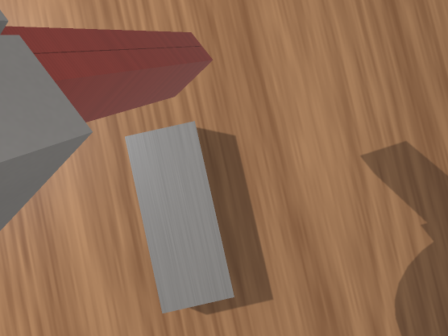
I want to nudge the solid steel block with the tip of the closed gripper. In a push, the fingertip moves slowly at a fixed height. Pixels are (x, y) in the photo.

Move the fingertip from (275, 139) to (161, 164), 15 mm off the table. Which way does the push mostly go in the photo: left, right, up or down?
left

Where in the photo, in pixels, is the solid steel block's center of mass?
(179, 213)

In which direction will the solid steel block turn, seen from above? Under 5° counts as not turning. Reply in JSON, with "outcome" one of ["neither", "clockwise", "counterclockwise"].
{"outcome": "counterclockwise"}
